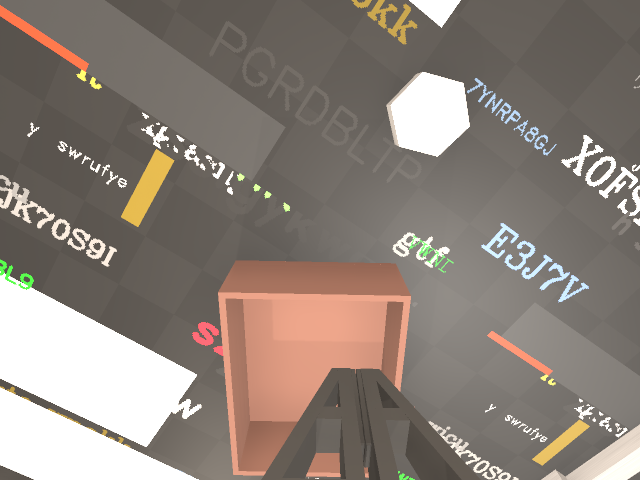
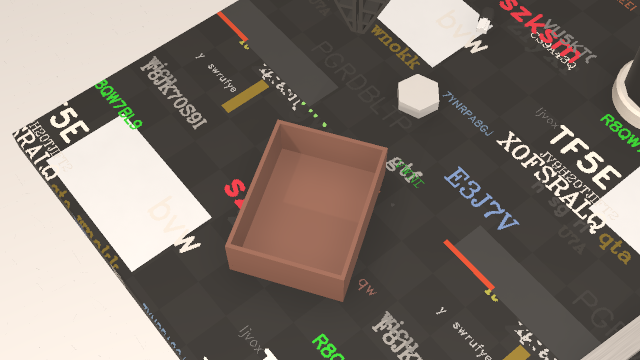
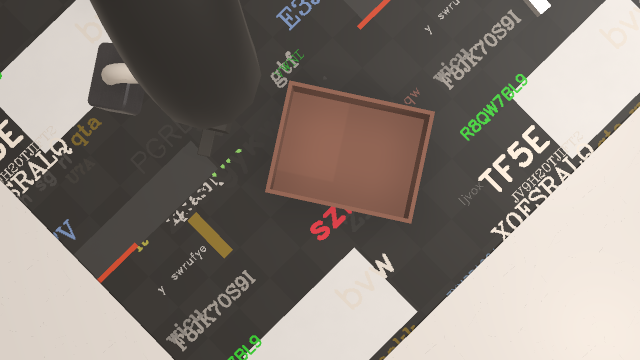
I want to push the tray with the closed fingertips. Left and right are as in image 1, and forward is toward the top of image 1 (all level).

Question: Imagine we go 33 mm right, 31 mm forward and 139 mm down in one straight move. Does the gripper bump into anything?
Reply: No
